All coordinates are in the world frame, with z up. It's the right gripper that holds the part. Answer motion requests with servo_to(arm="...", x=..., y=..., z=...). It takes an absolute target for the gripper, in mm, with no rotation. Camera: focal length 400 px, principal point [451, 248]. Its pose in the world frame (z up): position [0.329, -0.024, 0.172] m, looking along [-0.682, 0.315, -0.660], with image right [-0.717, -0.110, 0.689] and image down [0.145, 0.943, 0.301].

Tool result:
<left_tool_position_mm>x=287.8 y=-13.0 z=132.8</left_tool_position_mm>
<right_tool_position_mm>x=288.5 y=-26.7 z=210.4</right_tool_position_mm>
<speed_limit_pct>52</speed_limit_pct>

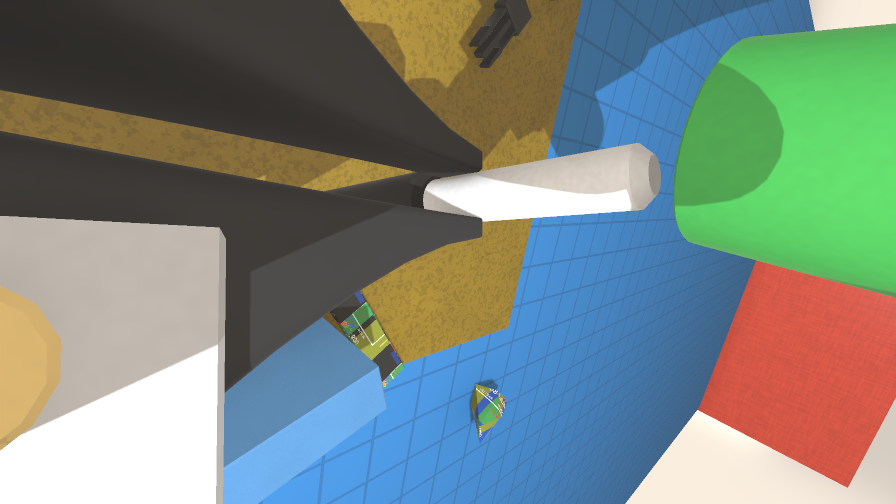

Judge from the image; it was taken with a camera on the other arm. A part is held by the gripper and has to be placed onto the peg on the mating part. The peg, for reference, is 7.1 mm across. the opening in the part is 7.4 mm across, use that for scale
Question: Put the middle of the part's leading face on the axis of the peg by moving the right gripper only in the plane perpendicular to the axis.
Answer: servo_to(arm="right", x=289.1, y=-25.1, z=211.0)
